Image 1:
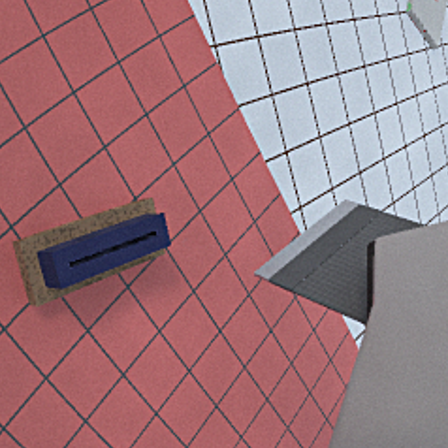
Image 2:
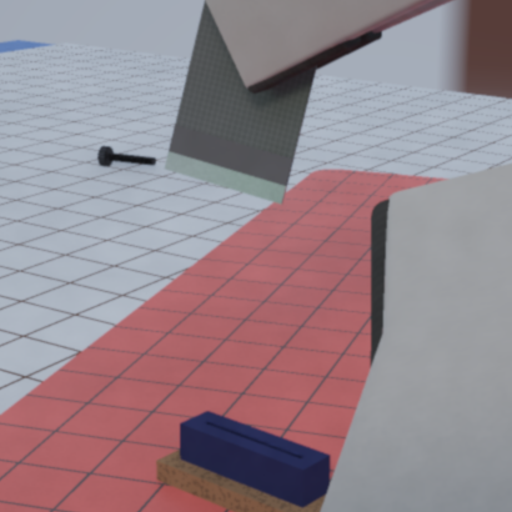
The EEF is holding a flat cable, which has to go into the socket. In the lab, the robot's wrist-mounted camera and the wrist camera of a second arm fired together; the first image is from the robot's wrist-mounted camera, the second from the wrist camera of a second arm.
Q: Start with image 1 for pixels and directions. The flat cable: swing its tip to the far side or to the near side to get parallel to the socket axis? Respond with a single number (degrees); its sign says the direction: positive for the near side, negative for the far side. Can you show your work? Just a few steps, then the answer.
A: If it were straight, the flat cable would be seen about 51° from end-on
It's seen about 51° from end-on
Its tail end leans 51 - 51 = 0°
Answer: 0
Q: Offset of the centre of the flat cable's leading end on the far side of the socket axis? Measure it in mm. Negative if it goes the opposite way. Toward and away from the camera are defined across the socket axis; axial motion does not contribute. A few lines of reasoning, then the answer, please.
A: Image 1: tip at (302, 235), socket at (115, 248)
Image 2: tip at (222, 186), socket at (253, 438)
Let g be the gap along the axis, d the offset away from image 1's camera, and s the offset downward in image 1
s ≈ -3.3 mm
In image 1 it looks 37.4 mm out along the axis: 0.54 g + 0.84 d + 0.02 s = 37.4
In image 2 it looks 54.3 mm out along the axis: 0.9 g + 0.36 d + 0.23 s = 54.3
Solving: g = 58.3 mm, d = 7.1 mm
Answer: 7.1
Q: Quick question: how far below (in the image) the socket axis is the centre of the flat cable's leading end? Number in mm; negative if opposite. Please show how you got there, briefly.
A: Tip at (302, 235), socket at (115, 248)
Gap along the axis ≈ 58.0 mm
Pushed straight in, it lands at (138, 236)
Its miss has a component of 12.3 px toward the top of the picture
Scale that way ≈ 3.76 px/mm
Offset = 12.3 / 3.76 = 3.3 mm
Answer: -3.3
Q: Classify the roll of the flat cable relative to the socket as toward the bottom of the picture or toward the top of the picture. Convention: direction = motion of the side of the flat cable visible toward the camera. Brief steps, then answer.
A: Across its tip, its midline runs from (255, 272) to (344, 201)
Matched to the socket, that would run from (252, 254) to (344, 218)
So it's rolled about 17° toward the bottom of the picture
Answer: Down
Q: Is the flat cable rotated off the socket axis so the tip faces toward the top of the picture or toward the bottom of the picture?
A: Up
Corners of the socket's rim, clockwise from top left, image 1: (69, 263), (156, 231), (157, 235), (70, 268)
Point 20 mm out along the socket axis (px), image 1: (159, 249)
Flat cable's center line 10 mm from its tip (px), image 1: (340, 248)
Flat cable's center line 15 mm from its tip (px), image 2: (239, 119)
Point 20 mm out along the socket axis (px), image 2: (253, 357)
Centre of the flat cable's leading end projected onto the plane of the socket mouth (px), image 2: (224, 430)
